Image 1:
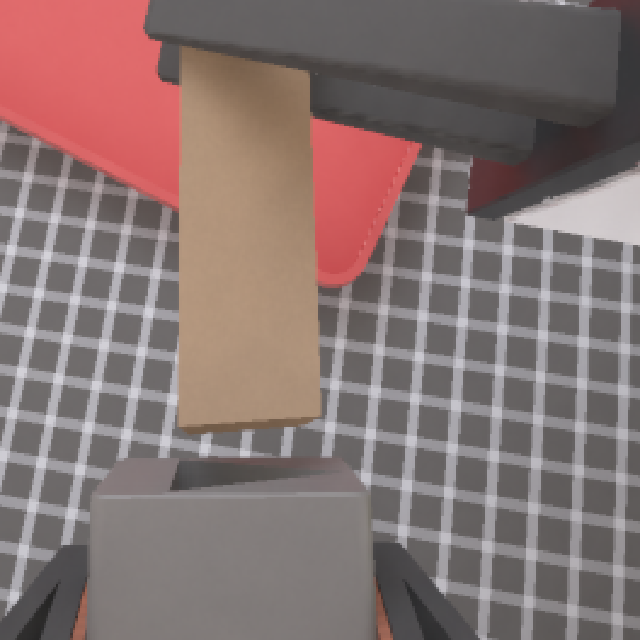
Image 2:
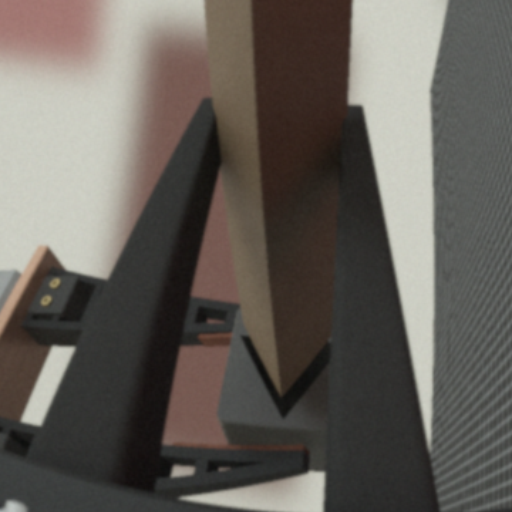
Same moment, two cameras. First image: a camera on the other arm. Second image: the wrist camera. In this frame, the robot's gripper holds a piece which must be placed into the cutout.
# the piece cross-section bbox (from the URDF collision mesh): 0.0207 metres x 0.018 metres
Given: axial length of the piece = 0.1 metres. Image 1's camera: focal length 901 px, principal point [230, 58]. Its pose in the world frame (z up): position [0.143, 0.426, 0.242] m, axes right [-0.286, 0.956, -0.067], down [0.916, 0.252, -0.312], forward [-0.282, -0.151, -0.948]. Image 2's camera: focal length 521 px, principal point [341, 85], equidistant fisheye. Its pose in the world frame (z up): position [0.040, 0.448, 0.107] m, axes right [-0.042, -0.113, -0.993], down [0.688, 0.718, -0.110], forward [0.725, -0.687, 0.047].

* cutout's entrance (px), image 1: [230, 473]
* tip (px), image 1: [229, 426]
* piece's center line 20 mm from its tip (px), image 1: [227, 267]
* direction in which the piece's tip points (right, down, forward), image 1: [0.01, 0.96, -0.28]
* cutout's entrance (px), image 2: [288, 364]
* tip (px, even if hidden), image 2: [287, 351]
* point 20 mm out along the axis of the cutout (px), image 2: [285, 315]
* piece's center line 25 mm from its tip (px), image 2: [282, 281]
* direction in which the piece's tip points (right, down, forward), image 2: [-0.04, 0.87, 0.49]
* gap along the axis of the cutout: 5.6 mm
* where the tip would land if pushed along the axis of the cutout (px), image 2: [288, 364]
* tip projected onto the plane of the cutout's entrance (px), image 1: [229, 473]
